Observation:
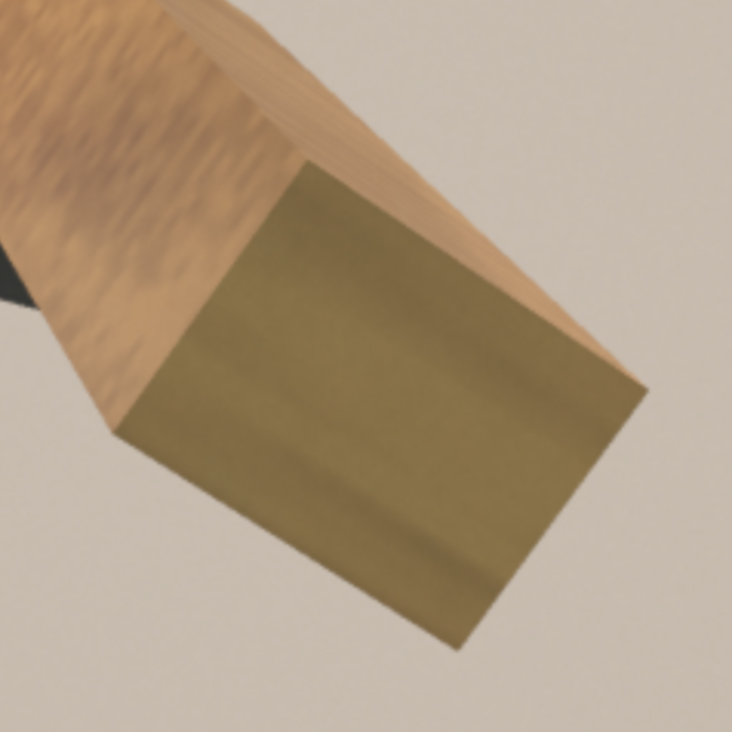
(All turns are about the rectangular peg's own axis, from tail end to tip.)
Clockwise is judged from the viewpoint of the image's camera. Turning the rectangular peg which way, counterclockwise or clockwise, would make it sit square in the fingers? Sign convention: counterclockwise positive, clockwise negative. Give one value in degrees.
17
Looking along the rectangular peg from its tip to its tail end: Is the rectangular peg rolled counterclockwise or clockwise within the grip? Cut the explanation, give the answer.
clockwise
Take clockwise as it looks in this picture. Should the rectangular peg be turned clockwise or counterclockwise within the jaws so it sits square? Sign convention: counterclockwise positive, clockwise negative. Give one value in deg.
17
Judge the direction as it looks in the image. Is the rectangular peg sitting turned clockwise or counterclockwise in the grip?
clockwise
